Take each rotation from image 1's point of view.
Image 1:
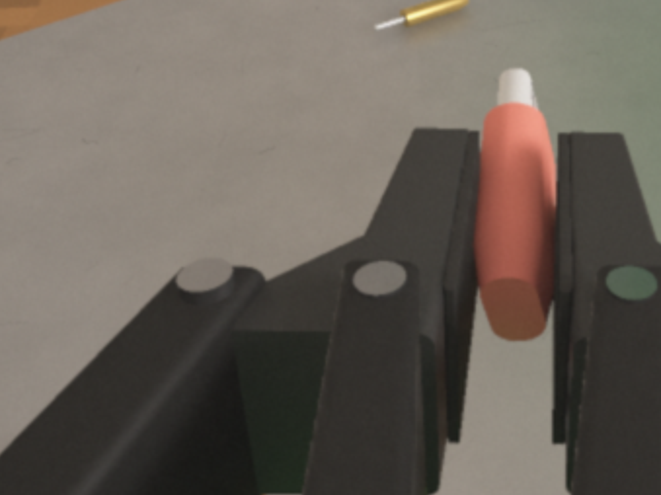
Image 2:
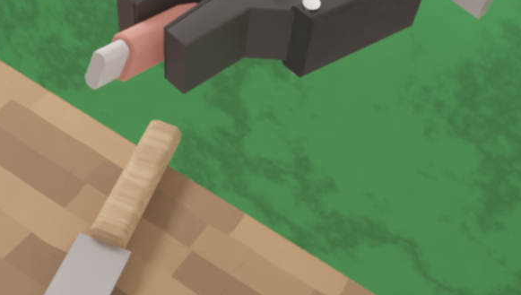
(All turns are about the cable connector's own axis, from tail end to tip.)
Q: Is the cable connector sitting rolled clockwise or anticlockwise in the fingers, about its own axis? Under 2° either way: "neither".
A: Anticlockwise
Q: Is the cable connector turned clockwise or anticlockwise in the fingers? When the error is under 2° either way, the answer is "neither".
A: Anticlockwise
